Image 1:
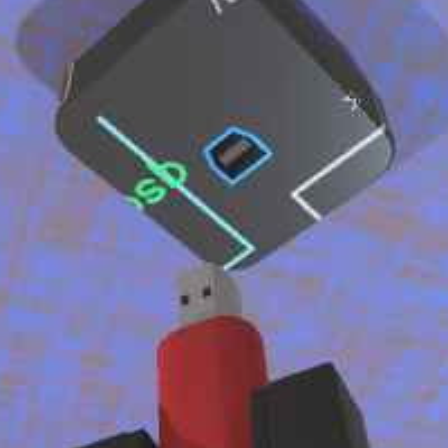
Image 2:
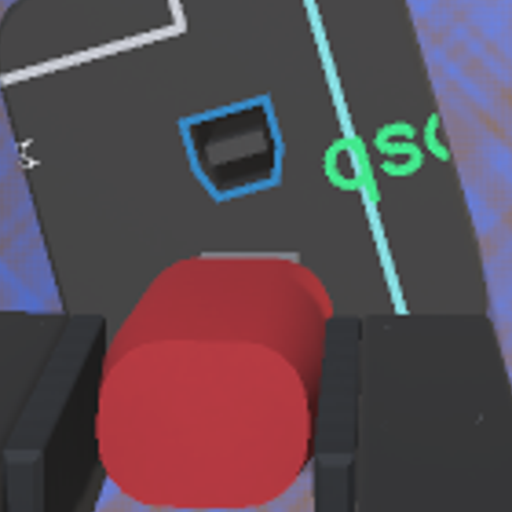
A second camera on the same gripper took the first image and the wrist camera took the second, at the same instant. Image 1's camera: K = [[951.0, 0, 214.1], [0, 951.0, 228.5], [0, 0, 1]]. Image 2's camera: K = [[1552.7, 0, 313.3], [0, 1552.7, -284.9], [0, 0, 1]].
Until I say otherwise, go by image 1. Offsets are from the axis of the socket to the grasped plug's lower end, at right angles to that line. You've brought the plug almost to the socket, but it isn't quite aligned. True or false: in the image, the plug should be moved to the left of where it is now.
False

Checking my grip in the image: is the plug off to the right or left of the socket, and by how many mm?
Left, 6.1 mm

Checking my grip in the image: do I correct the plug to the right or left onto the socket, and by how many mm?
Right, 6.1 mm

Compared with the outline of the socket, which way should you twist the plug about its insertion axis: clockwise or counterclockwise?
Twist it counterclockwise.

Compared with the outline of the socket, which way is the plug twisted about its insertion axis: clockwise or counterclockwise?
It's twisted clockwise.

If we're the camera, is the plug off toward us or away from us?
toward us

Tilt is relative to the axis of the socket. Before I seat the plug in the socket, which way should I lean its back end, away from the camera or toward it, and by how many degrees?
Toward the camera, by 6 degrees.

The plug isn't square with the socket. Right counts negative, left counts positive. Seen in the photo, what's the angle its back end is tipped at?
-2°
